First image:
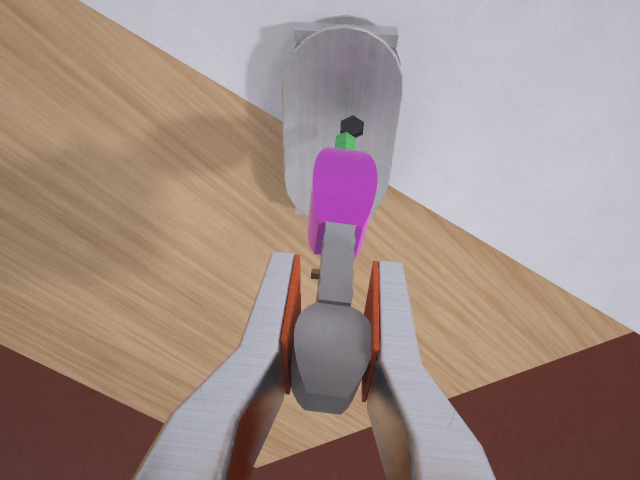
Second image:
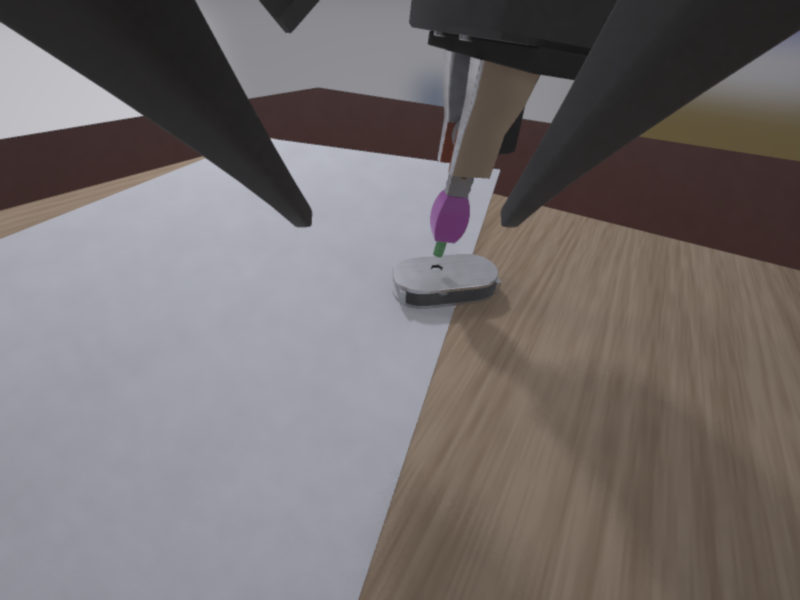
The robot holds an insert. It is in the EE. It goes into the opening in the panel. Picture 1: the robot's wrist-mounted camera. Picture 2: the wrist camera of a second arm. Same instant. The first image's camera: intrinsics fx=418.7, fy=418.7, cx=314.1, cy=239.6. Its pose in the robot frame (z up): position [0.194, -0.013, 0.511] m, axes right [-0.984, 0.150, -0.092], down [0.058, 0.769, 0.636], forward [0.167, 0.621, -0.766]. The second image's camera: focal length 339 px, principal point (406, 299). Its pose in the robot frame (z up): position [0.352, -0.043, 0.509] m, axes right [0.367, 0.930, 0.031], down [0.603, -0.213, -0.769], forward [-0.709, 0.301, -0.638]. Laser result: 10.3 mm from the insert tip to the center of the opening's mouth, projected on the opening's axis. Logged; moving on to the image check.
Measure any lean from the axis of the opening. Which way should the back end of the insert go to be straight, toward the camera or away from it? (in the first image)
Toward the camera, by 10°.
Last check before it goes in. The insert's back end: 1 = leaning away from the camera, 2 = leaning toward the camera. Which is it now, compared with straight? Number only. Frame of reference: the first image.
1
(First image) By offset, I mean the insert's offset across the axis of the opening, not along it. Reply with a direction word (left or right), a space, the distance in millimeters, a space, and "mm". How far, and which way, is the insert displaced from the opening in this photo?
left 1.7 mm
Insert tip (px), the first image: (345, 140)
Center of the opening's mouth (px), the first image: (351, 127)
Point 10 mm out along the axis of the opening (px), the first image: (351, 143)
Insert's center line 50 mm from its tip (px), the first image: (333, 291)
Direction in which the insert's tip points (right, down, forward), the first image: [0.09, -0.76, 0.64]
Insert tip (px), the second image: (437, 255)
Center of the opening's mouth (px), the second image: (436, 267)
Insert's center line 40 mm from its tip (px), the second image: (457, 188)
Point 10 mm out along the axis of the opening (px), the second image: (438, 253)
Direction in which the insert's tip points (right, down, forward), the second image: [-0.20, 0.78, 0.60]
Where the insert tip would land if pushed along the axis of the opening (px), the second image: (436, 269)
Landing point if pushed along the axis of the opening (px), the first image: (346, 125)
